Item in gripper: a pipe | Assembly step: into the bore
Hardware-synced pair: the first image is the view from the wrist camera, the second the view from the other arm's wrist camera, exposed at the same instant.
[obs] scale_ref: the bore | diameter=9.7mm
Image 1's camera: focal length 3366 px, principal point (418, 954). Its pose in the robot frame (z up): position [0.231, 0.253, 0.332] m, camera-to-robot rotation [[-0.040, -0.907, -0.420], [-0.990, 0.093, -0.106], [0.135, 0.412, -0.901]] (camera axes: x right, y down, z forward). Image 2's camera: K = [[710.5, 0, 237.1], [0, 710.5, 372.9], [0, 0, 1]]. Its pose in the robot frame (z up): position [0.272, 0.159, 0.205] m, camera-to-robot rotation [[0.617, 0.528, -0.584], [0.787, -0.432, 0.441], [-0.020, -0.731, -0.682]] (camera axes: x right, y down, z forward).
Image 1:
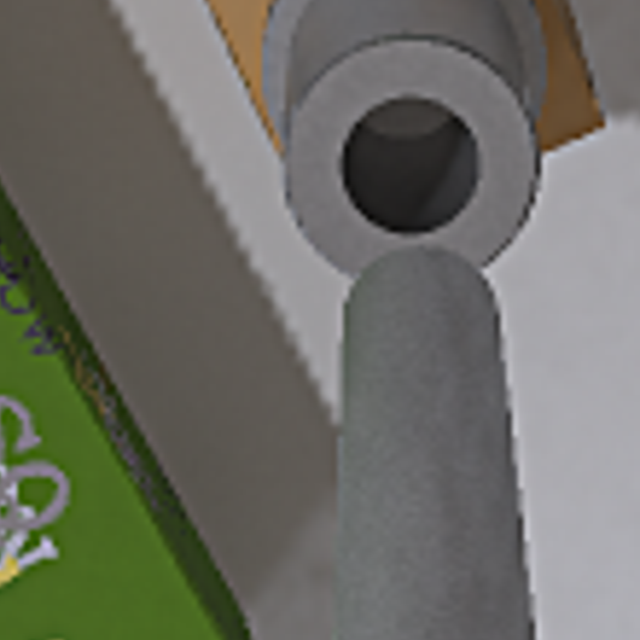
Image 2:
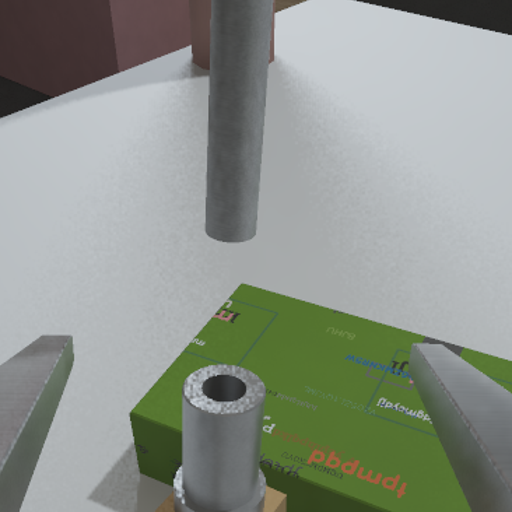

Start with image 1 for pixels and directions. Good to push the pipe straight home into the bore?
Yes. It's lined up and straight, so push it straight in.
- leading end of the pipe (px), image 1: (421, 323)
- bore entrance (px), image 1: (410, 166)
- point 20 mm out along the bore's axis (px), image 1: (416, 245)
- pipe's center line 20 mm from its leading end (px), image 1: (425, 430)
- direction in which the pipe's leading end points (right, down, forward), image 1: [-0.01, -0.46, 0.89]
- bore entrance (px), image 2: (224, 388)
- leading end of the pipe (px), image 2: (230, 231)
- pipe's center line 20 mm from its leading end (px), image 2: (236, 122)
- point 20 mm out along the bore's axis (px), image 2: (227, 309)
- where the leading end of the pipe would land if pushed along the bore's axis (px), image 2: (224, 387)
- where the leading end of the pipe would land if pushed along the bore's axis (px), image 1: (410, 167)
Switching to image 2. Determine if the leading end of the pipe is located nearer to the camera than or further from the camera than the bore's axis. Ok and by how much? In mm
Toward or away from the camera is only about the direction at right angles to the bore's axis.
0 mm
